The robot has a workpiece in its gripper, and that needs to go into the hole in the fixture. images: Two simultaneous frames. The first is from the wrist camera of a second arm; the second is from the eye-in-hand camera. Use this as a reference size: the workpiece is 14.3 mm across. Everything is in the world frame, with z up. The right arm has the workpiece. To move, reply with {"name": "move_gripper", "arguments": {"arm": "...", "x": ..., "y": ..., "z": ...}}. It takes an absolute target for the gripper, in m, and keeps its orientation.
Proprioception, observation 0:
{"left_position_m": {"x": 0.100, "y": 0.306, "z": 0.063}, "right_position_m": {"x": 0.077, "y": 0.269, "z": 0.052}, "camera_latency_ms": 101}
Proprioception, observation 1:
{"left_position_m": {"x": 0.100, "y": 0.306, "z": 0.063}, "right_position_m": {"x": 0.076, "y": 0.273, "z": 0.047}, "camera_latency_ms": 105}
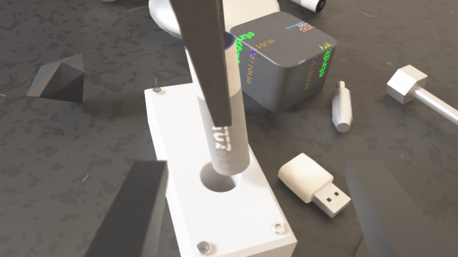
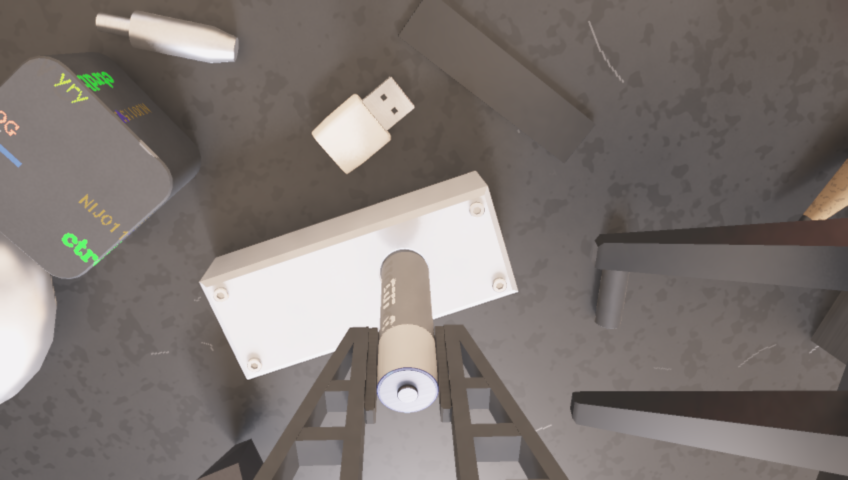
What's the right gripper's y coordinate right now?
0.273
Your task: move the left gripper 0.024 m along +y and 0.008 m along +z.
{"name": "move_gripper", "arguments": {"arm": "left", "x": 0.100, "y": 0.330, "z": 0.071}}
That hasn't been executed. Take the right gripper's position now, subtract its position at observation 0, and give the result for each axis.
{"x": -0.001, "y": 0.004, "z": -0.005}
